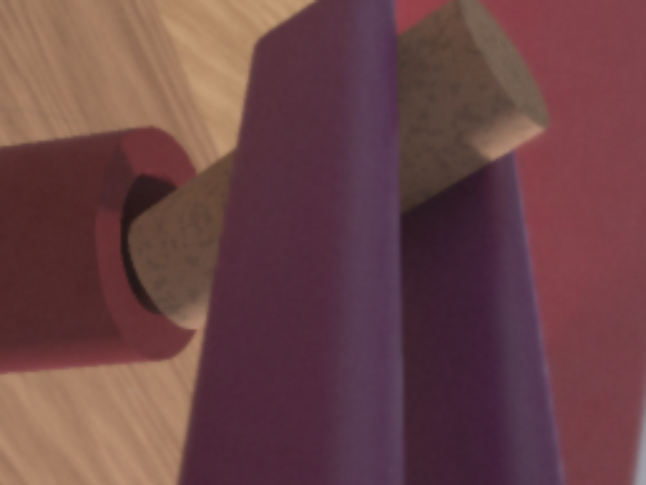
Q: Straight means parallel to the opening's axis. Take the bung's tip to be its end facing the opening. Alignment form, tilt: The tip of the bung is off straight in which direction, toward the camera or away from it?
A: The tip is off straight by 1.7° toward the camera.

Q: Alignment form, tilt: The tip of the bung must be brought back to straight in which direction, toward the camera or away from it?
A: The tip must be brought back 1.7° away from the camera.

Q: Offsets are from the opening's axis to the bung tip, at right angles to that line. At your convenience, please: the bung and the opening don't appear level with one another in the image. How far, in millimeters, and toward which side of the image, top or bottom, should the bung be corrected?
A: Toward the top, 3.3 mm

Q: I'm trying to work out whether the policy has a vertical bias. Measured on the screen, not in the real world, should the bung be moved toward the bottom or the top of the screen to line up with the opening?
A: Top

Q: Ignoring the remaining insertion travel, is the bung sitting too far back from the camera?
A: No.

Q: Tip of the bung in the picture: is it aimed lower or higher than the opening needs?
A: lower

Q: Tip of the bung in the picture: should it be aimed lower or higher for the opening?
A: higher

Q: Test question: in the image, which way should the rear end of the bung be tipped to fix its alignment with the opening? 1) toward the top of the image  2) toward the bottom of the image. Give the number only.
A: 2
